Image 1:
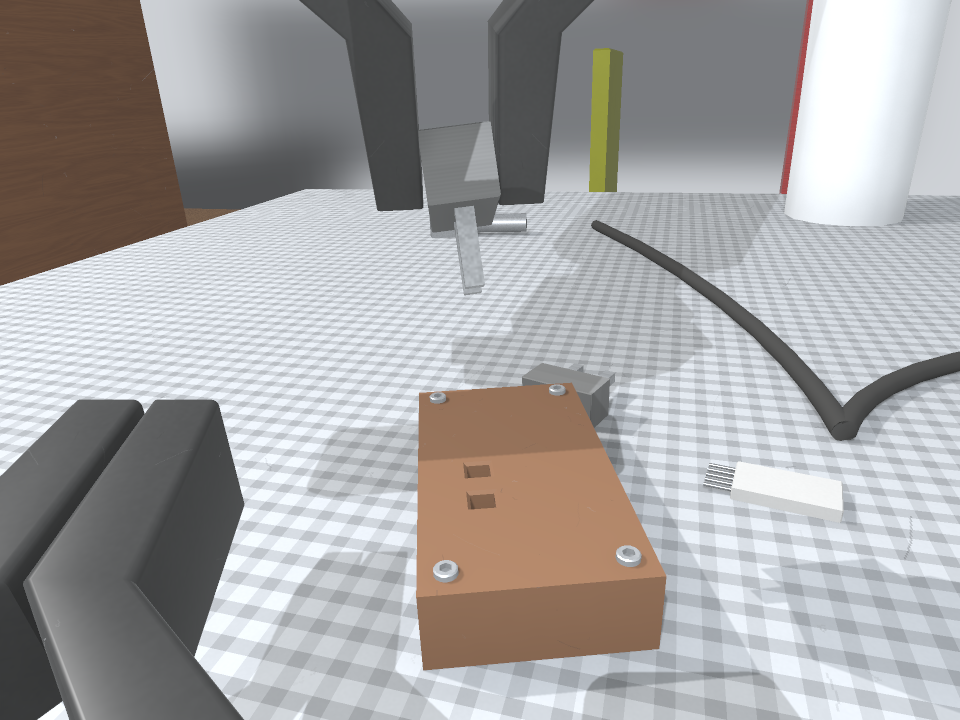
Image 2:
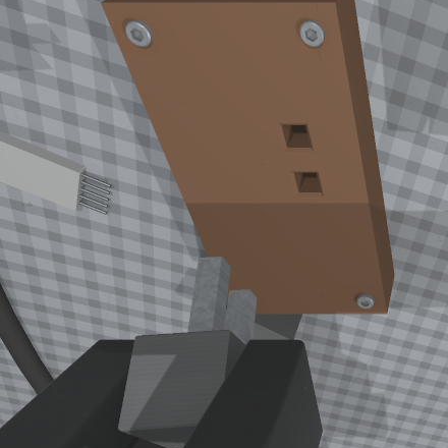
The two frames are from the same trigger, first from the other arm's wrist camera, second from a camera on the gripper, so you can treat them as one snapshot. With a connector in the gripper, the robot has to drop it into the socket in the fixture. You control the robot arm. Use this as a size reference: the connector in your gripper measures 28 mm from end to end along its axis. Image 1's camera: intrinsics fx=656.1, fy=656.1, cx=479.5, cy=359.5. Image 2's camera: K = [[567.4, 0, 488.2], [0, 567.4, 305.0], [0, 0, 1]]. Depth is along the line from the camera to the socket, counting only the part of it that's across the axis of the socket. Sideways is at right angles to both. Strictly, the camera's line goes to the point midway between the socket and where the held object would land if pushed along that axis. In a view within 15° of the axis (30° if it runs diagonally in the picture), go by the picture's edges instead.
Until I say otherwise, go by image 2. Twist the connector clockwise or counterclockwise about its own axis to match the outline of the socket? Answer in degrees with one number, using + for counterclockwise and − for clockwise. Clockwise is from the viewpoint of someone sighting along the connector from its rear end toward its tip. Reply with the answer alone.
0
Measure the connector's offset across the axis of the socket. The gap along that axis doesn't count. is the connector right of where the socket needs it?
no
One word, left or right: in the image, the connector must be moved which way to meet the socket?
right
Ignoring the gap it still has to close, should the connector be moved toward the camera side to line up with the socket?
No
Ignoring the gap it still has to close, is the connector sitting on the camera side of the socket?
Yes
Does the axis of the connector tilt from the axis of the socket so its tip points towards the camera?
yes
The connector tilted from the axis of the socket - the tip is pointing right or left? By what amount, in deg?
17° left
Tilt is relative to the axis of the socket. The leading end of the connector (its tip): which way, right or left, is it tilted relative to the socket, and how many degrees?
Left, 17°
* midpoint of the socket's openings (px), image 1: (480, 483)
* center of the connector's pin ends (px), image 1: (473, 290)
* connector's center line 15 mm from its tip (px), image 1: (463, 214)
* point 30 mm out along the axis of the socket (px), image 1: (475, 362)
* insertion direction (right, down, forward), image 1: [0.03, 0.92, 0.40]
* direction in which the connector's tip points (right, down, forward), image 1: [0.14, 0.99, 0.01]
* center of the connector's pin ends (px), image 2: (229, 279)
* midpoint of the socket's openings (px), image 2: (301, 161)
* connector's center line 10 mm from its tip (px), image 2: (223, 333)
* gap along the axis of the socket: 46.8 mm
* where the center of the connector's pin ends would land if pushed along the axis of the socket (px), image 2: (297, 149)
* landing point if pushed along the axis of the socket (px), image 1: (481, 491)
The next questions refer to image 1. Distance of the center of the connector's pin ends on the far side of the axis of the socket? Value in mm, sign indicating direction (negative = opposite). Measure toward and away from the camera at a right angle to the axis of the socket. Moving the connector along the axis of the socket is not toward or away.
-3.2
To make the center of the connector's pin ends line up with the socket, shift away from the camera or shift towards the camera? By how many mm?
3.2 mm away
